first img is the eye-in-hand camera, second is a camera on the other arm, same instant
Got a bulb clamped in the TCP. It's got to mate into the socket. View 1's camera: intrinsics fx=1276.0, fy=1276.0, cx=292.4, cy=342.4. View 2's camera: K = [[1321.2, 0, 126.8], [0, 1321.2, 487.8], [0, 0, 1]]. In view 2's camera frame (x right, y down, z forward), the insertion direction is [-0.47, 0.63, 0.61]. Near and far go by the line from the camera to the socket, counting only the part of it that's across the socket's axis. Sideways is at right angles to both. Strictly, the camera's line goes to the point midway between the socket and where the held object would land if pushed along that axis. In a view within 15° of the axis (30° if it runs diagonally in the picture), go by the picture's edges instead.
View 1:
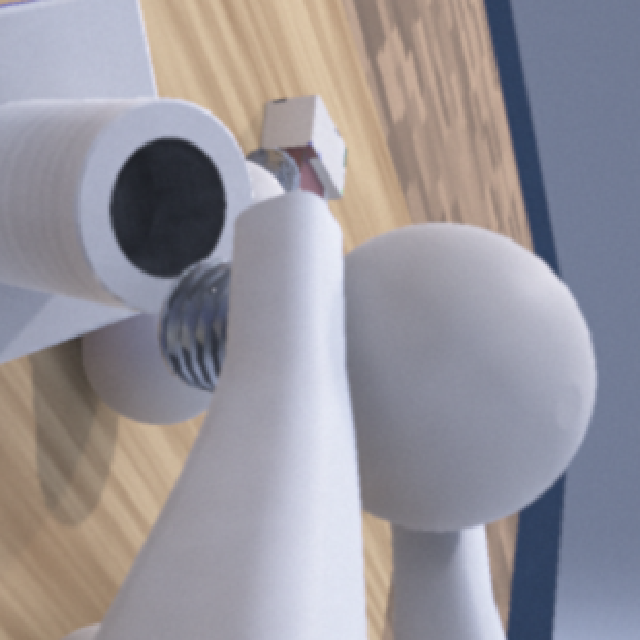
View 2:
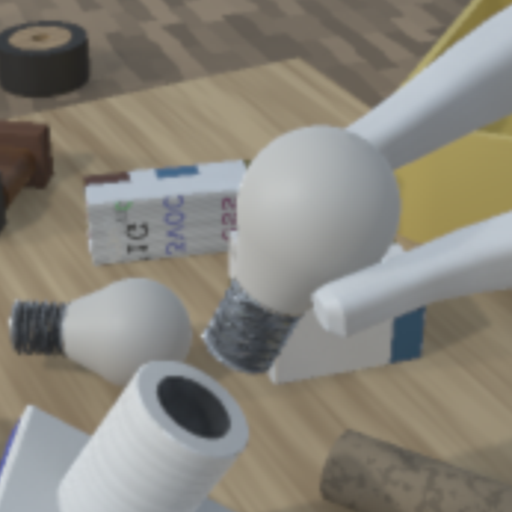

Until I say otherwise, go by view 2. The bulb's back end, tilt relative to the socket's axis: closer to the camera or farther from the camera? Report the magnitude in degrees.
farther, 2°
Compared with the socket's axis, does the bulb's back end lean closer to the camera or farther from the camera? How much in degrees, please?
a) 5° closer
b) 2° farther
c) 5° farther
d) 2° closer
b
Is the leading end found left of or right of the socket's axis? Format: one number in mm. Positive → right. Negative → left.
+0.2
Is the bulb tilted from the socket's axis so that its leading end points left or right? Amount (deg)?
right, 6°
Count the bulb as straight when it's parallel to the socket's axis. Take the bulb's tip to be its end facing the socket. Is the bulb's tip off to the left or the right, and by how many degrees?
The right, 6°
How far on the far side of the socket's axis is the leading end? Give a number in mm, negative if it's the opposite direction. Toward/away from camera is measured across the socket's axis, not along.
+11.5
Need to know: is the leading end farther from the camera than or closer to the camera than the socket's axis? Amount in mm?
farther, 11.5 mm
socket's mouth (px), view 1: [170, 208]
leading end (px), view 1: [205, 322]
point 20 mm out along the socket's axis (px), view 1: [289, 219]
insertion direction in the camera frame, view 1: [-0.64, -0.13, 0.76]
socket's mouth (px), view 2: [193, 406]
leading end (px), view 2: [236, 352]
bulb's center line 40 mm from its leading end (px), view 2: [346, 160]
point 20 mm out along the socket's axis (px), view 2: [254, 325]
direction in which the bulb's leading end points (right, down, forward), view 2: [-0.40, 0.72, 0.58]
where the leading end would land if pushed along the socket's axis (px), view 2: [215, 380]
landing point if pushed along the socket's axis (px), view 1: [165, 314]
